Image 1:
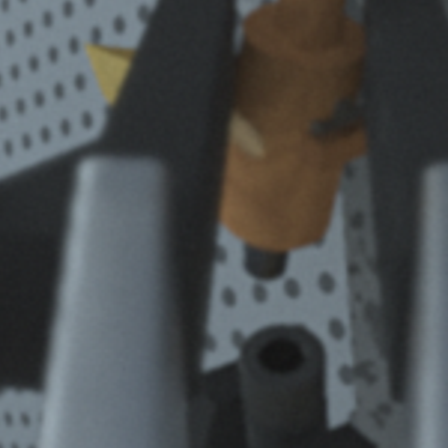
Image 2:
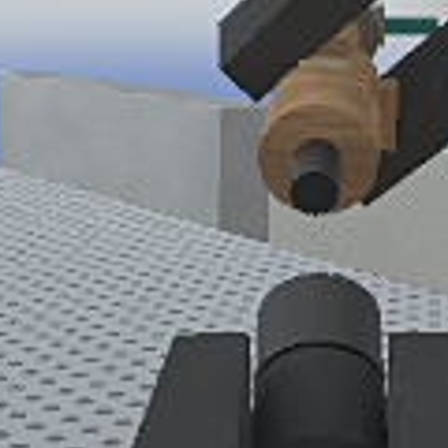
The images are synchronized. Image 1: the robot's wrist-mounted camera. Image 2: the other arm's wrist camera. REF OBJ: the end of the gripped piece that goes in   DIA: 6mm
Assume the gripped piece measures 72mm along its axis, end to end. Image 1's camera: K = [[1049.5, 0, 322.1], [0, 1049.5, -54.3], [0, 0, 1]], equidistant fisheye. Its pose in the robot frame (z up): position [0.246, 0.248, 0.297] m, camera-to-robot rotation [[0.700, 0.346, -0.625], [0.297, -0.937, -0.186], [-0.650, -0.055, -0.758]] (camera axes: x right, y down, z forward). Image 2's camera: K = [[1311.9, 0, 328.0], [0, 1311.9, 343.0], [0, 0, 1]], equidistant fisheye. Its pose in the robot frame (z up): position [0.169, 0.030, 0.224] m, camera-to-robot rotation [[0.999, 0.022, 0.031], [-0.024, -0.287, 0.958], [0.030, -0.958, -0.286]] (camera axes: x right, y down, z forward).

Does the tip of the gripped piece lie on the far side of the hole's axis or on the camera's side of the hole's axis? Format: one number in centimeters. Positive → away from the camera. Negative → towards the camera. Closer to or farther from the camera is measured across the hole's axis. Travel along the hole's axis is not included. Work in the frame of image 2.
-0.1

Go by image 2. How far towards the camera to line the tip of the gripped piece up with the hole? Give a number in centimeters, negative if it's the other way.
-0.1

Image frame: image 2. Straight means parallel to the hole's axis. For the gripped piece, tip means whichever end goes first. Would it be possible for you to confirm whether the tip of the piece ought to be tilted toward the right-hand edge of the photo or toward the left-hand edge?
It ought to be tilted toward the right-hand edge.

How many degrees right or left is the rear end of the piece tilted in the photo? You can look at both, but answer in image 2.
3° right.

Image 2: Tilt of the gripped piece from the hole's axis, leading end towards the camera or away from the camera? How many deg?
11 deg towards
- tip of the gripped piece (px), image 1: (264, 267)
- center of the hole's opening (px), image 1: (282, 355)
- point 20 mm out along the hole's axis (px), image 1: (275, 264)
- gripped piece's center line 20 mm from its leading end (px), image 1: (285, 147)
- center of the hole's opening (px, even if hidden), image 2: (319, 318)
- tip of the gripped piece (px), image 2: (314, 193)
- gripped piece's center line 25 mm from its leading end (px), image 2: (323, 115)
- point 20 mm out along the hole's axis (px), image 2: (318, 204)
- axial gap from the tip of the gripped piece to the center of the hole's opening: 2.0 cm
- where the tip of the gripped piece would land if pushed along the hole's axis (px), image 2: (313, 307)
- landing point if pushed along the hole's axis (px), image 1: (271, 358)
